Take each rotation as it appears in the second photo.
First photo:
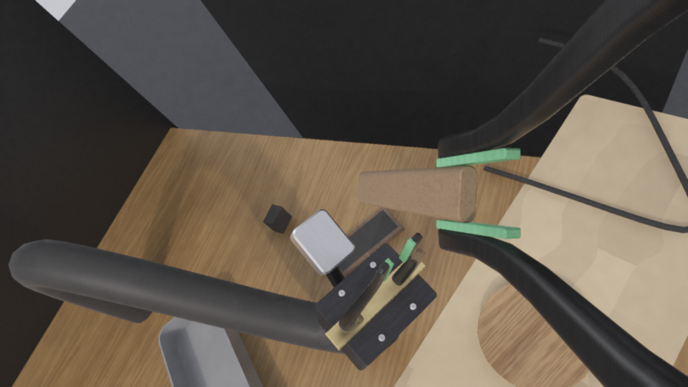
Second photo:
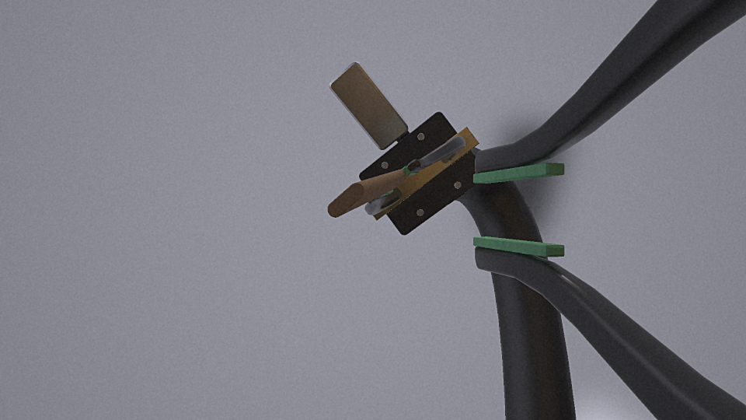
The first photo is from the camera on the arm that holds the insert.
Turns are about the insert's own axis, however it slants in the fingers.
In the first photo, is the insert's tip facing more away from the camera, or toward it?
away

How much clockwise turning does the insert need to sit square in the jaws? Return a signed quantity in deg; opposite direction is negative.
2

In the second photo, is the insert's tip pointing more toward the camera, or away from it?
toward

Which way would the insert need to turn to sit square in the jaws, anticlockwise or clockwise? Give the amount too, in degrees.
clockwise, 2°
